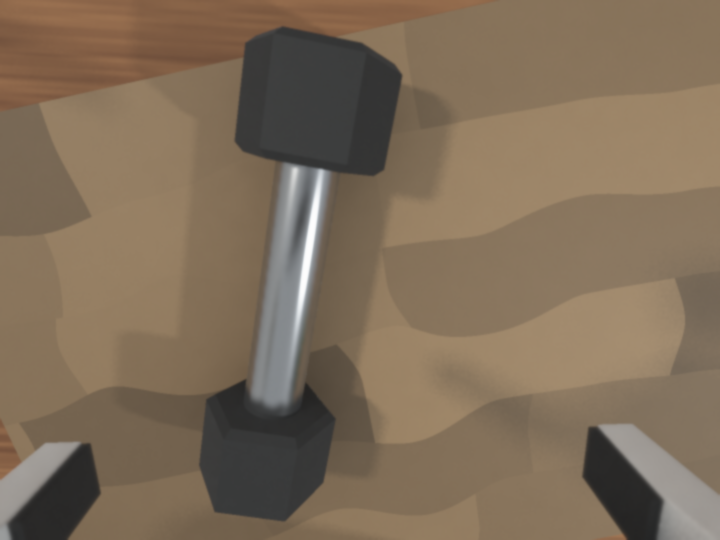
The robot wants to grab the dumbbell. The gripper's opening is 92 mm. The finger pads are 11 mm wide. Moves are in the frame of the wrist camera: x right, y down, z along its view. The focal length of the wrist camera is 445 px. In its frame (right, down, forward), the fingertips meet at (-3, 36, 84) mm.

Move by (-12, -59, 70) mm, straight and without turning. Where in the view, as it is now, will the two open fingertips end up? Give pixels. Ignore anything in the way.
(183, 207) and (448, 200)

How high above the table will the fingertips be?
37 mm

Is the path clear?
Yes

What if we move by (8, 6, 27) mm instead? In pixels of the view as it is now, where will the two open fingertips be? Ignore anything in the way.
(192, 443) and (561, 431)

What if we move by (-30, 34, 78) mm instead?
(142, 464) and (395, 456)
